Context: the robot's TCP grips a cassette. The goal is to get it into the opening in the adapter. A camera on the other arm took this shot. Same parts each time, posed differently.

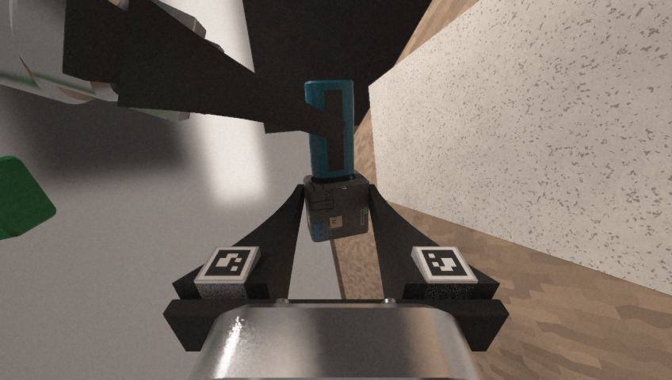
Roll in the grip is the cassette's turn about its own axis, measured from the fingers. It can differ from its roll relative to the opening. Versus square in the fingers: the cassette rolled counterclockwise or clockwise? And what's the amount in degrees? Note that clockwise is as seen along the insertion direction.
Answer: 0°

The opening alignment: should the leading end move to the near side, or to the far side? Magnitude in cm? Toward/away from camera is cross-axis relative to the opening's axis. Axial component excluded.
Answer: 0.0 cm

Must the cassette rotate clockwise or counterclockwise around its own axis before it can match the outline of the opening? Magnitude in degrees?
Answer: 0°

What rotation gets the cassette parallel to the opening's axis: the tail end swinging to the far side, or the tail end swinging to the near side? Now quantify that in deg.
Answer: 0°

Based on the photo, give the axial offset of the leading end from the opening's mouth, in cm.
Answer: 0.3

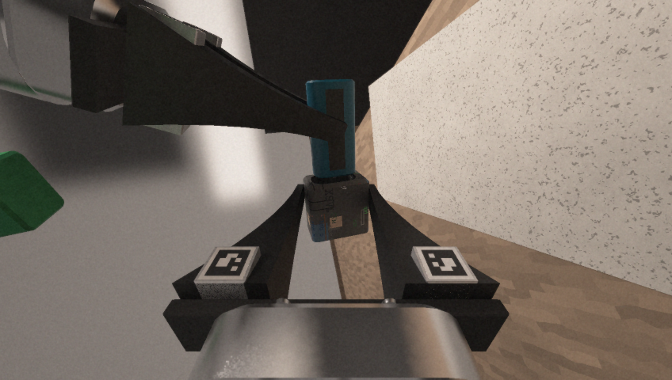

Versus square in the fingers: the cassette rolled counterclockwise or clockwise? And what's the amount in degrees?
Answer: 0°

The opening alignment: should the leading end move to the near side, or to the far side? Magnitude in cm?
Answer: 0.0 cm

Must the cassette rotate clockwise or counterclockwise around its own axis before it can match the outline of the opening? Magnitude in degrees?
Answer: 0°

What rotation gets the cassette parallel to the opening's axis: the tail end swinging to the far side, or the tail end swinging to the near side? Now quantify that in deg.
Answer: 0°

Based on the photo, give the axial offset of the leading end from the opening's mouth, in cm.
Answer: 0.3

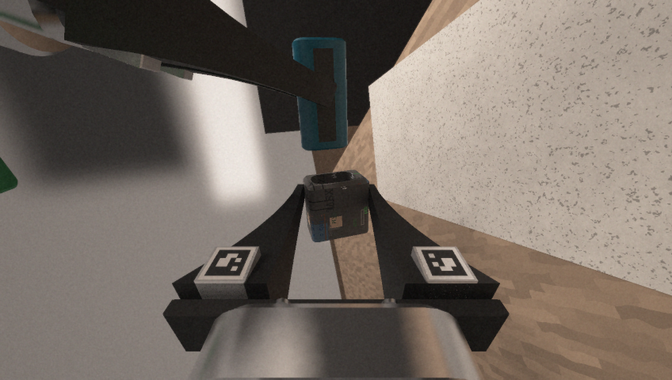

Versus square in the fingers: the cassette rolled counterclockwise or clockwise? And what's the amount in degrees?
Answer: 0°

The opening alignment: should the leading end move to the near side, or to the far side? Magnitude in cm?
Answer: 0.5 cm to the far side

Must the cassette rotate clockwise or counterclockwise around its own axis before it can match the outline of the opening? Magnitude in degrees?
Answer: 0°

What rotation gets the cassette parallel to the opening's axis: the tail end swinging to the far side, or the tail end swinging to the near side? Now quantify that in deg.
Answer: 0°

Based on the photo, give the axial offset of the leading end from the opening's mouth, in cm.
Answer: 2.2

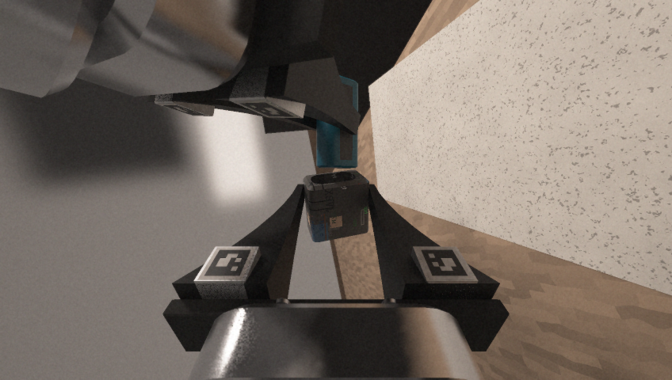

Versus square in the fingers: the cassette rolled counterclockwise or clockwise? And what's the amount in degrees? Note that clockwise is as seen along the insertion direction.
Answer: 19° clockwise

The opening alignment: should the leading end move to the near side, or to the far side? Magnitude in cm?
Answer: 0.1 cm to the near side

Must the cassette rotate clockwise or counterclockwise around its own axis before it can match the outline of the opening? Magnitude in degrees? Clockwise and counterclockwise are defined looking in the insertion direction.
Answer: 23° clockwise

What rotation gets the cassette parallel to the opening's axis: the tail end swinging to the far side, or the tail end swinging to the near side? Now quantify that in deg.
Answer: 19° to the near side

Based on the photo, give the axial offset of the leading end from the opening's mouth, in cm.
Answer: 0.6

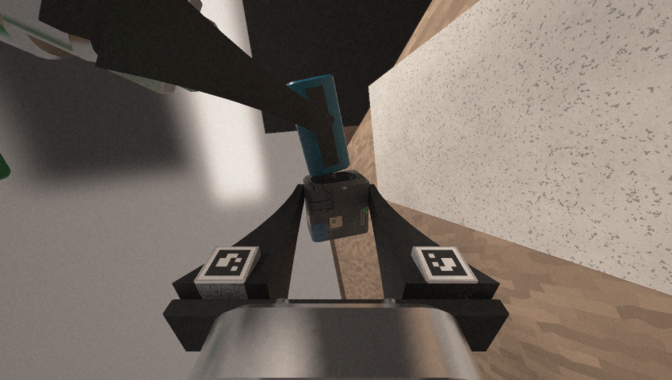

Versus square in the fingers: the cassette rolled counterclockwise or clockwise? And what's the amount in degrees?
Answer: 1° counterclockwise

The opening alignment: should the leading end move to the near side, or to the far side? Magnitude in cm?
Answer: 0.2 cm to the near side

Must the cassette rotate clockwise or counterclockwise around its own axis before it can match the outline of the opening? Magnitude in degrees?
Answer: 2° clockwise

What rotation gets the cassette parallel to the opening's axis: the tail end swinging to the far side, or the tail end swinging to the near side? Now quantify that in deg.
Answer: 0°

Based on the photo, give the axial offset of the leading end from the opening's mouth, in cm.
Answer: 0.5

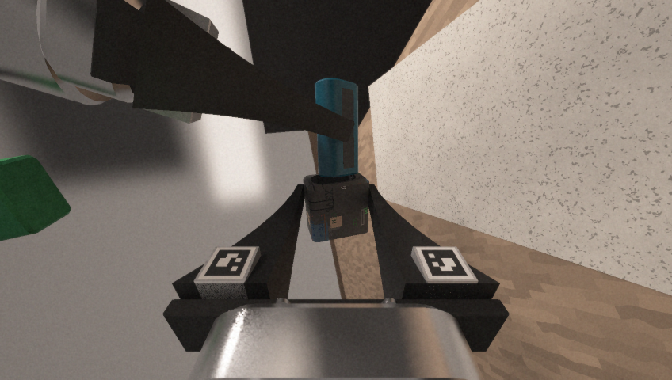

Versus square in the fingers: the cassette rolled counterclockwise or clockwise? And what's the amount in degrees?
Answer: 30° counterclockwise

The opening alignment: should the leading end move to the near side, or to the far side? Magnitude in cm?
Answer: 0.3 cm to the far side

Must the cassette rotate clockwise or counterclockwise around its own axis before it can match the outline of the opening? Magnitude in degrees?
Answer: 31° clockwise

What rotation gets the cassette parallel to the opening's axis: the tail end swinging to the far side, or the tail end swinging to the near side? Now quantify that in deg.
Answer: 12° to the near side

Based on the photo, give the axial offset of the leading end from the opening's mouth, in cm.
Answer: 0.3

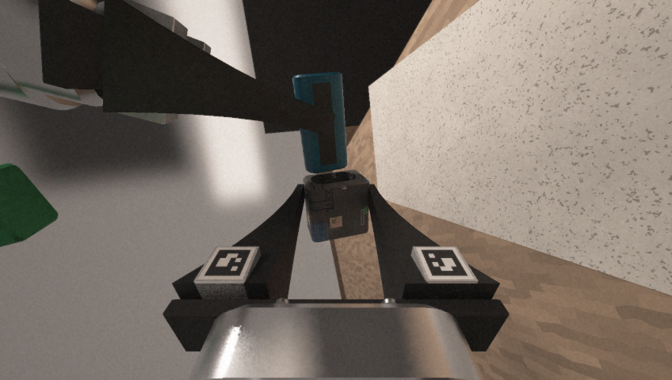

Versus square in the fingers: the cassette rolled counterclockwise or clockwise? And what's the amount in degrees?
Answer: 0°

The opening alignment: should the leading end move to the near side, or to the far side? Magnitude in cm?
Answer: 0.2 cm to the near side

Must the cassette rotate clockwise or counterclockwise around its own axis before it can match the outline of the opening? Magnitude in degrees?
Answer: 0°

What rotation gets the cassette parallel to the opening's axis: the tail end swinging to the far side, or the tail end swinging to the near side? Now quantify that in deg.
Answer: 2° to the far side

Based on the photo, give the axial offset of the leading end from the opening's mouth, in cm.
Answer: 0.7

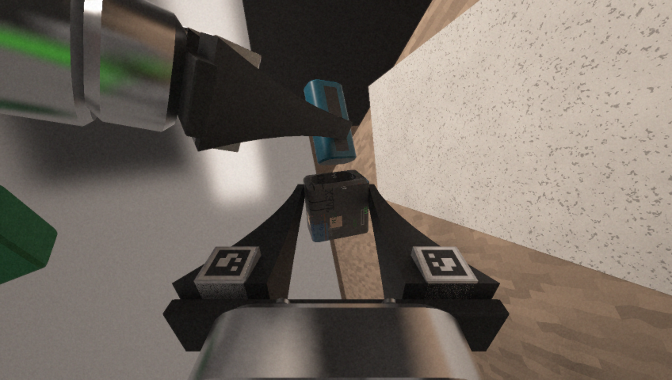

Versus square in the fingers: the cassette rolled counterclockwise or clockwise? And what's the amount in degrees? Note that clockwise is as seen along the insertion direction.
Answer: 6° clockwise

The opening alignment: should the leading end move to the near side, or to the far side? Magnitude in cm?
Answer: 1.1 cm to the near side

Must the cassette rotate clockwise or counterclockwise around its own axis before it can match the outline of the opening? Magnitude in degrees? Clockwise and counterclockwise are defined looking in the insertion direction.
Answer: 19° clockwise

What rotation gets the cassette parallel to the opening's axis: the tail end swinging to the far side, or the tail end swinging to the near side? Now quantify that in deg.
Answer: 28° to the near side

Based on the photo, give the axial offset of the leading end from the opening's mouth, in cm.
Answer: 0.8
